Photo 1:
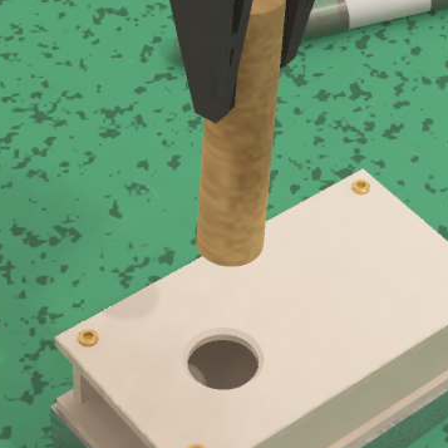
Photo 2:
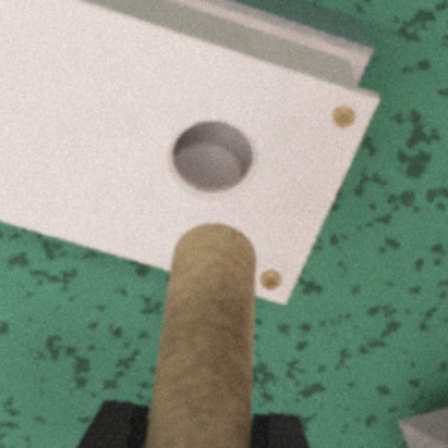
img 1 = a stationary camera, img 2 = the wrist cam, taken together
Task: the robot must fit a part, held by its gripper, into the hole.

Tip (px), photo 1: (230, 242)
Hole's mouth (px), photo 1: (223, 358)
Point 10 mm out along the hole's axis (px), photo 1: (224, 328)
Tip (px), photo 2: (214, 258)
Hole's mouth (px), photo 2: (212, 160)
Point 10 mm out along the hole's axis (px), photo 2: (211, 183)
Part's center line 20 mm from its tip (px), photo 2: (208, 326)
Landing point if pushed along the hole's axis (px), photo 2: (216, 156)
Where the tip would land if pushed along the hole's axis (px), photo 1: (223, 362)
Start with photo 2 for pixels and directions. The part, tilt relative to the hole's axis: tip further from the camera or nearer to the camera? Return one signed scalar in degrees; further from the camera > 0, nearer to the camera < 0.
0.0
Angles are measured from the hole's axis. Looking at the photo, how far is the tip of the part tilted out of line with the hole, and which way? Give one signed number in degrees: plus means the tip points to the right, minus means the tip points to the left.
2.0°
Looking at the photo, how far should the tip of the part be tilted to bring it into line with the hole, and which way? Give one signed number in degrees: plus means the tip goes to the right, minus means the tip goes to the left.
-2.0°
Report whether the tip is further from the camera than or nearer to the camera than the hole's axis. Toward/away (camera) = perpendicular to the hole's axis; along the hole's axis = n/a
Nearer
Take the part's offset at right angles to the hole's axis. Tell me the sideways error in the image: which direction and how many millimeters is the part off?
Right, 1 mm
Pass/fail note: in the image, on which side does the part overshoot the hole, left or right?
Right
